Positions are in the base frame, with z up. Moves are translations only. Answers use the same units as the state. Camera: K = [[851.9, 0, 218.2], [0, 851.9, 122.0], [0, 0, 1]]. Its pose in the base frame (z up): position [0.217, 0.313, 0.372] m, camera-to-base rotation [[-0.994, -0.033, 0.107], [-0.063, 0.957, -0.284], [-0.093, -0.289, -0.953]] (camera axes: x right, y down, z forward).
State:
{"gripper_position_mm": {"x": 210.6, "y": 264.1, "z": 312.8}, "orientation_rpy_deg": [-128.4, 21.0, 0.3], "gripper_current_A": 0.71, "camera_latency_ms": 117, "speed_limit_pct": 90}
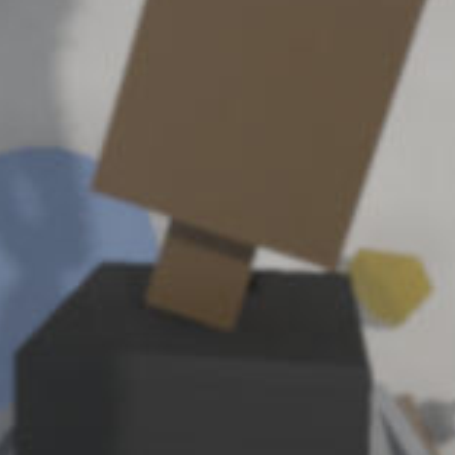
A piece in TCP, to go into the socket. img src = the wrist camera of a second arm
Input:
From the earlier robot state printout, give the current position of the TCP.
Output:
{"x": 210.6, "y": 264.1, "z": 312.8}
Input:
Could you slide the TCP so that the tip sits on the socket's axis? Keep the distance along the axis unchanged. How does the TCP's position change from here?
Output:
{"x": -0.6, "y": -4.8, "z": -12.2}
